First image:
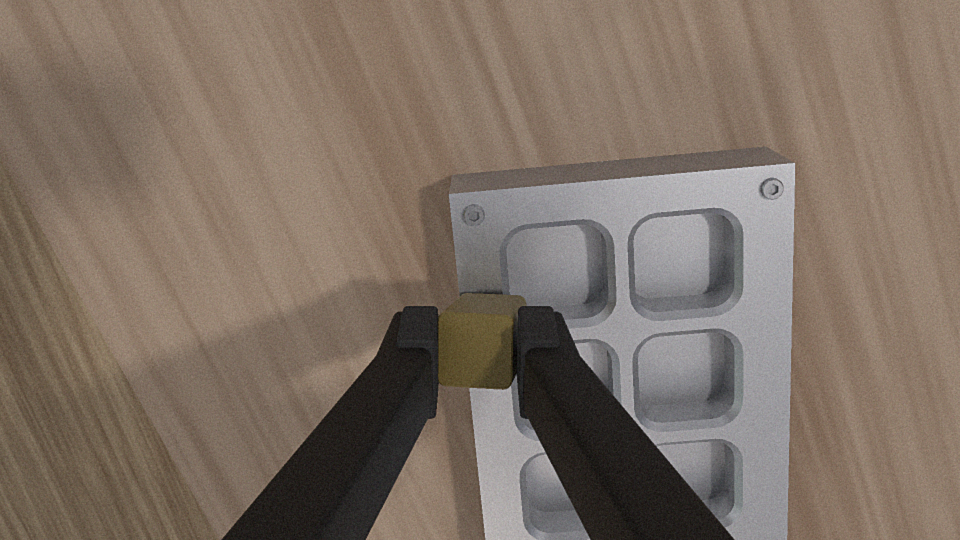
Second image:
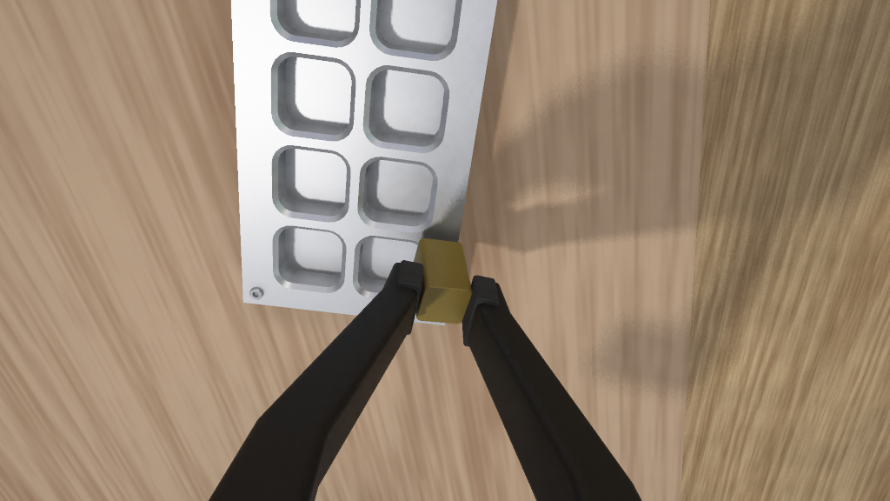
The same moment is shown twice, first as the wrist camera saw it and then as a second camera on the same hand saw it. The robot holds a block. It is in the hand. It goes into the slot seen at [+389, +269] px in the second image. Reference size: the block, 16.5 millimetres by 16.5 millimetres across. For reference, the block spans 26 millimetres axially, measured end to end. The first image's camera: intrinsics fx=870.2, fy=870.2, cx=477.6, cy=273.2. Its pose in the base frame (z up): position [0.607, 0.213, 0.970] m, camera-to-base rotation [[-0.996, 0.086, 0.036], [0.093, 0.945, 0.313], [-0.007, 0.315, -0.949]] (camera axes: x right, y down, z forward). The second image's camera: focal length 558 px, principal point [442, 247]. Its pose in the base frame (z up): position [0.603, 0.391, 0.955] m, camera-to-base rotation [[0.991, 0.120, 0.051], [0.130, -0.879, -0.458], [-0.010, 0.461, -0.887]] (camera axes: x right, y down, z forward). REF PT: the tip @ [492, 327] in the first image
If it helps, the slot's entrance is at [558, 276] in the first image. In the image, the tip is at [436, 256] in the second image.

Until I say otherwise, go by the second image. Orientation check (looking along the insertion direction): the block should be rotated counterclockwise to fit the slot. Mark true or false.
True
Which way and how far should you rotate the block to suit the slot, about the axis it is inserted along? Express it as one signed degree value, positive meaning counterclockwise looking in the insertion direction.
+5°
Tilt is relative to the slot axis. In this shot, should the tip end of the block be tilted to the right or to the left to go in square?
It should be tilted to the right.
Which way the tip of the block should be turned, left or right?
It should be turned to the right.
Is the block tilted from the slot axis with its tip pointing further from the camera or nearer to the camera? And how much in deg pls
11° nearer
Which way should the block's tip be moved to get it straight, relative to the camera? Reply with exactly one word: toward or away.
away
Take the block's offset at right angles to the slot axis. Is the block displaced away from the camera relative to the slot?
No
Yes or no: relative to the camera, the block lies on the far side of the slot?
No
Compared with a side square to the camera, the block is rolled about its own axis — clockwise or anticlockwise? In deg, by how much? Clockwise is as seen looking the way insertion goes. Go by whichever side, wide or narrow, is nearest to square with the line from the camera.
19° clockwise
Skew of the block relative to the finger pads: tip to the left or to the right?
left
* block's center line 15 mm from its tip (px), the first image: [482, 340]
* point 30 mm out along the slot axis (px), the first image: [569, 321]
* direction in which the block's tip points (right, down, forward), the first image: [0.16, -0.14, 0.98]
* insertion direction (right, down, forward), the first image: [0.01, -0.31, 0.95]
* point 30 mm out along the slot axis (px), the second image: [381, 313]
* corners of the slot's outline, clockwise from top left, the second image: [360, 238], [424, 245], [417, 299], [356, 292]
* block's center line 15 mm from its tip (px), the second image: [440, 284]
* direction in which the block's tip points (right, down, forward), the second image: [-0.10, -0.63, 0.77]
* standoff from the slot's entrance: 4 mm
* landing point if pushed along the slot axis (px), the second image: [437, 252]
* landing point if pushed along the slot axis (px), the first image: [492, 321]
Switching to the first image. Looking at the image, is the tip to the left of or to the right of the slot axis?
left
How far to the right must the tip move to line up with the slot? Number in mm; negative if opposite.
18
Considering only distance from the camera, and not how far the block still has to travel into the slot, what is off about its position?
It is too far from the camera
